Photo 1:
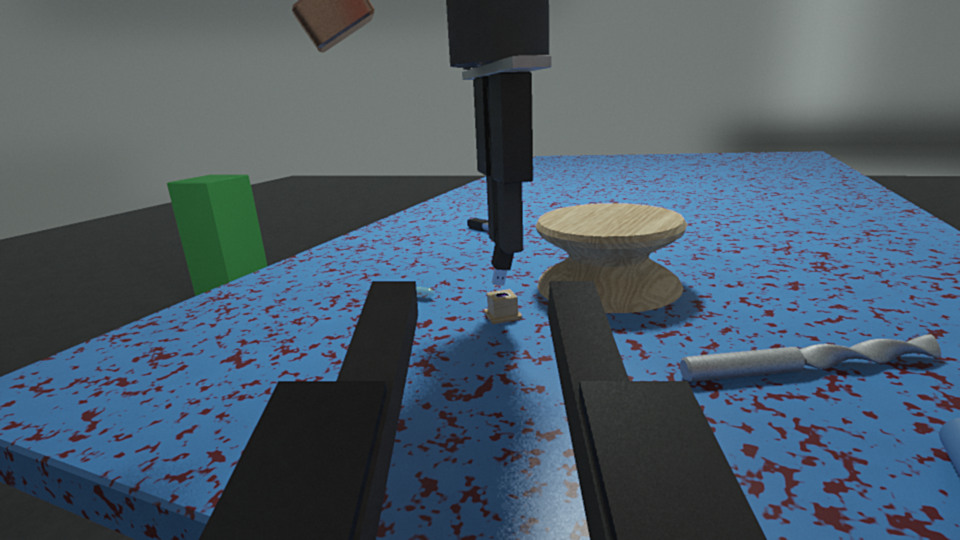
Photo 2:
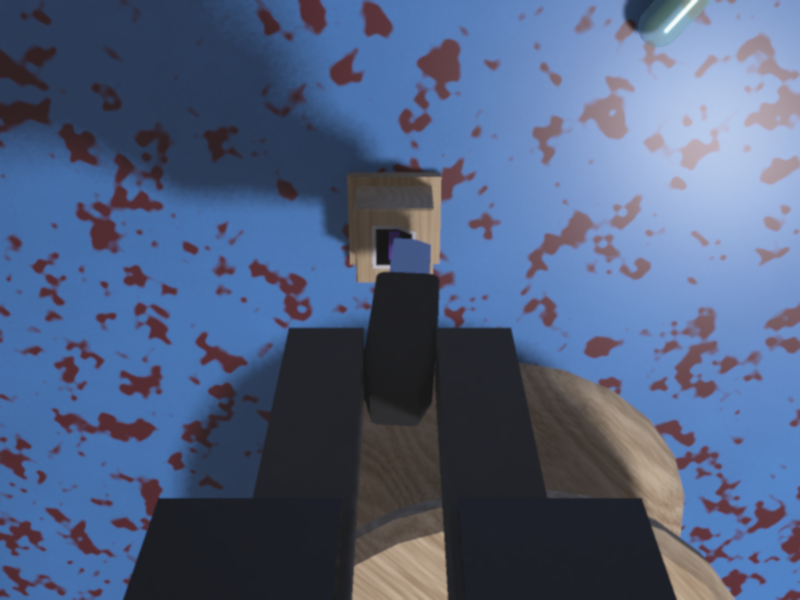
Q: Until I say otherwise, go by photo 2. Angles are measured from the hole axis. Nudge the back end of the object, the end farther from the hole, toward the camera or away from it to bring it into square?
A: Toward the camera

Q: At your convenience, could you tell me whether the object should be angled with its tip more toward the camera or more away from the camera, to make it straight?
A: Away

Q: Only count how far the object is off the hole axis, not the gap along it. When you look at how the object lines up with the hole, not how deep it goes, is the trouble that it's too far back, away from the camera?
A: No

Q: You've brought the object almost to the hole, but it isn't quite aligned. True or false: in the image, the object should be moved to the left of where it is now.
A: True

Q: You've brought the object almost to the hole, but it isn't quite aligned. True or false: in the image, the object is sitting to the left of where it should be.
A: False

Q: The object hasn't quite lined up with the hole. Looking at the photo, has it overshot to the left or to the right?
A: It has overshot to the right.

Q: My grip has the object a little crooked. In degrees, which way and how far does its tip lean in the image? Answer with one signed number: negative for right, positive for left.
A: -5°

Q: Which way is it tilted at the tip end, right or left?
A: right

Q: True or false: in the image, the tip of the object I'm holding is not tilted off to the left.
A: True
